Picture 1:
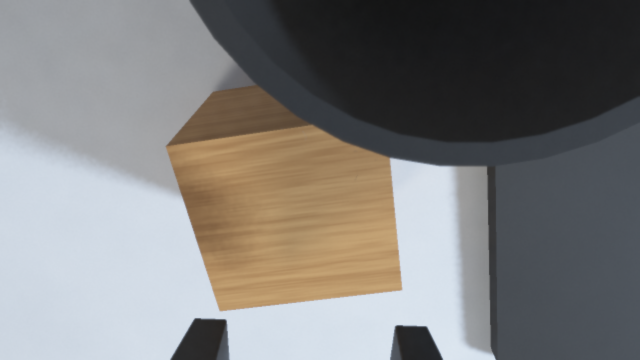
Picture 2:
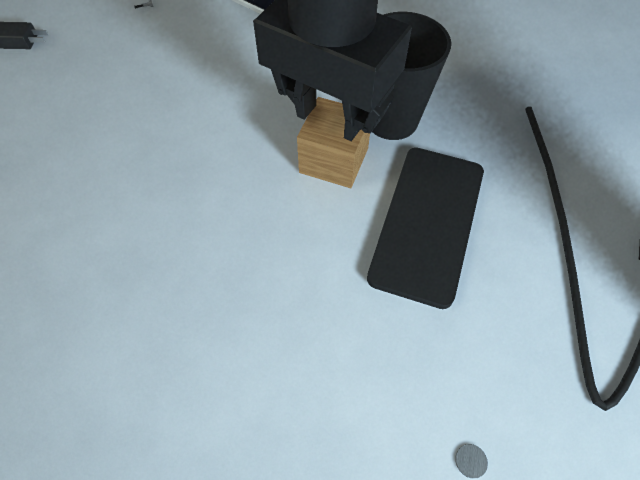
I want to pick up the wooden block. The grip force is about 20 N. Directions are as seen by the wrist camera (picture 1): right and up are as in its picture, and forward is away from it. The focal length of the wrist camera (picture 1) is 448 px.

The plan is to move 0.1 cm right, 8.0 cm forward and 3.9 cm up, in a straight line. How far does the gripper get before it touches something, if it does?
About 2.5 cm

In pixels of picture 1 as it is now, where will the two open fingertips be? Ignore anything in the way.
[270, 183] and [361, 186]

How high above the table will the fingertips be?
-1.2 cm
